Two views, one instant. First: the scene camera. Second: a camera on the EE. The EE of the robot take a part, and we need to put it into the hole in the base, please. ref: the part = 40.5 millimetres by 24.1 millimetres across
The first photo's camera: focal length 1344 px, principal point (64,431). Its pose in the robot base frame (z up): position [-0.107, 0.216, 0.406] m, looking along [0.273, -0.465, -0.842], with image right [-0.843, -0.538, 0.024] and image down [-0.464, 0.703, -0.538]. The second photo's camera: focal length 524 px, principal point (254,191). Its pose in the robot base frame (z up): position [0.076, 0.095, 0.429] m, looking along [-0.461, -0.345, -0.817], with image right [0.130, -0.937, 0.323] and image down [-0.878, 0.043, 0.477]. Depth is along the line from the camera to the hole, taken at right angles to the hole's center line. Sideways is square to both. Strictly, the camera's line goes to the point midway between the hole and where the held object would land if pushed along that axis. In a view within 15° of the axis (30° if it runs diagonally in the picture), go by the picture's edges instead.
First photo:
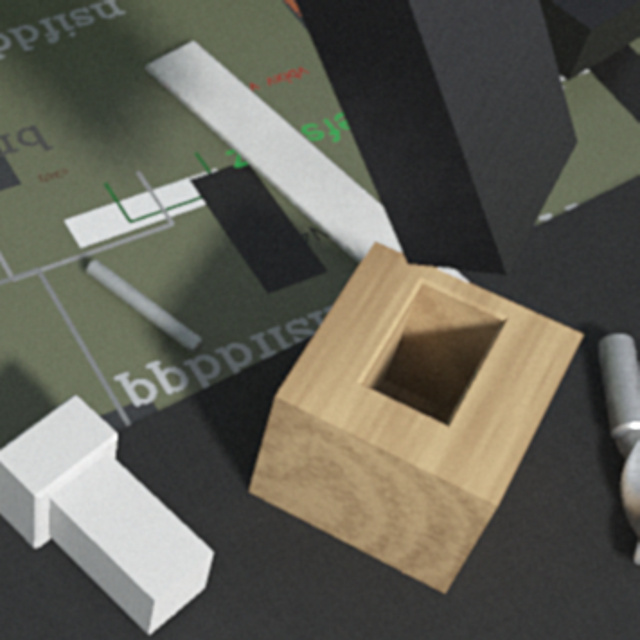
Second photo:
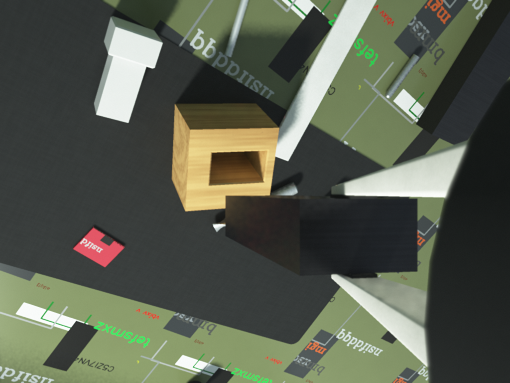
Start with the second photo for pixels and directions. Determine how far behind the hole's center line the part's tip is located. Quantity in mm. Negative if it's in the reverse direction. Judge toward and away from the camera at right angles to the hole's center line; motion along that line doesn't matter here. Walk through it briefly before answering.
The second photo: tip at (258,215), hole at (238,167)
The first photo: tip at (492,203), hole at (434,349)
Let g be the gap along the axis, d the offset away from the second photo's camera, and s the offset to the right in the second photo
s ≈ -6.3 mm
In the second photo it looks 30.3 mm out along the axis: 0.53 g + 0.85 d + 0.01 s = 30.3
In the first photo it looks -1.1 mm across the axis (right is positive): 0.87 d - 0.5 s = -1.1
Solving: g = 65.1 mm, d = -4.9 mm
So: -4.9

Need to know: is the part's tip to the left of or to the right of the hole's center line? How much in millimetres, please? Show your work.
Tip at (258,215), hole at (238,167)
Gap along the axis ≈ 65.1 mm
Pushed straight in, it lands at (228,167)
Its miss has a component of 8.9 px to the left
Scale that way ≈ 1.42 px/mm
Offset = 8.9 / 1.42 = 6.3 mm
So: 6.3 mm left

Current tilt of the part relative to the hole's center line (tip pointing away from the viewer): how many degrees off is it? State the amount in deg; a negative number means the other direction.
28

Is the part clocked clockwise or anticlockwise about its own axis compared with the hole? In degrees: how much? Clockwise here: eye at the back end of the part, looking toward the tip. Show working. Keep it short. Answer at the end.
Across its tip, its midline runs from (258,235) to (258,195)
Matched to the hole, that would run from (259,235) to (258,195)
So it's rolled about 2° clockwise
So: 2° clockwise
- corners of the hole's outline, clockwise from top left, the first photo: (422,280), (504,317), (447,423), (361,381)
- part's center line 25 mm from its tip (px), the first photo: (463,121)
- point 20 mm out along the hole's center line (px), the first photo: (454,303)
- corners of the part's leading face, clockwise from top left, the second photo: (225,195), (291,195), (291,234), (225,236)
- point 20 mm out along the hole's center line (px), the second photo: (247,180)
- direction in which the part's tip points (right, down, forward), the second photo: [-0.21, 0.00, 0.98]
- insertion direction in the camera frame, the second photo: [-0.32, -0.48, 0.82]
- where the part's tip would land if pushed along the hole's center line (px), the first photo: (421,369)
